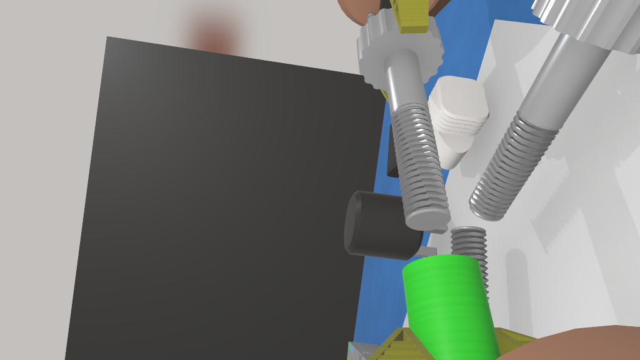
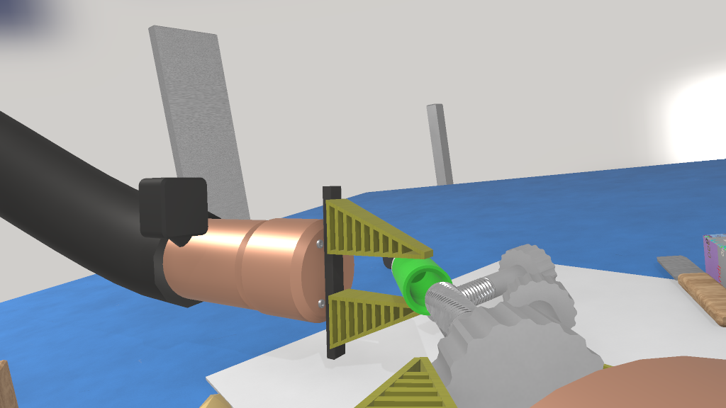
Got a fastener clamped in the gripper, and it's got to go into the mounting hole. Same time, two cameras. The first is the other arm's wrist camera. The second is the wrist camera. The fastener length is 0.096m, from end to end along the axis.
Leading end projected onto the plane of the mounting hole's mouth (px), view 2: x=434, y=289
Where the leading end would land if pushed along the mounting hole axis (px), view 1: x=437, y=272
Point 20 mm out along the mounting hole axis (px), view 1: x=430, y=213
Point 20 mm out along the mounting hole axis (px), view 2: x=436, y=300
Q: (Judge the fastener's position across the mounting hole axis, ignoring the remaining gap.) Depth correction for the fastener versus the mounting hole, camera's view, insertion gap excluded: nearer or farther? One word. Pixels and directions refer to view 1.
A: nearer
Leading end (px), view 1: x=428, y=221
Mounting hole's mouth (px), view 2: x=428, y=290
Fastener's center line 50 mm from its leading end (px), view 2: x=473, y=337
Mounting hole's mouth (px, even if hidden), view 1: x=440, y=269
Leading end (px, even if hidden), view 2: x=442, y=299
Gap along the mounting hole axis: 18 mm
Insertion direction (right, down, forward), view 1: [0.00, 0.83, -0.56]
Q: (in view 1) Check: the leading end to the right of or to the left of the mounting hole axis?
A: Left
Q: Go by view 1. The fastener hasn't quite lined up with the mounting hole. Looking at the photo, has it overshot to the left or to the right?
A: It has overshot to the left.
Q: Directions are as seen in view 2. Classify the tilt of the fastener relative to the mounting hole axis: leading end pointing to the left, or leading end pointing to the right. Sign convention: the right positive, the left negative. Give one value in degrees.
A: 0
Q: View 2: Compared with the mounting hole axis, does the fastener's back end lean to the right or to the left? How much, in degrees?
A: 0°
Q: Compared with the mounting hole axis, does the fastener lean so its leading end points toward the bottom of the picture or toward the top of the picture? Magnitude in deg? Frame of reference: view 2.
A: 0°
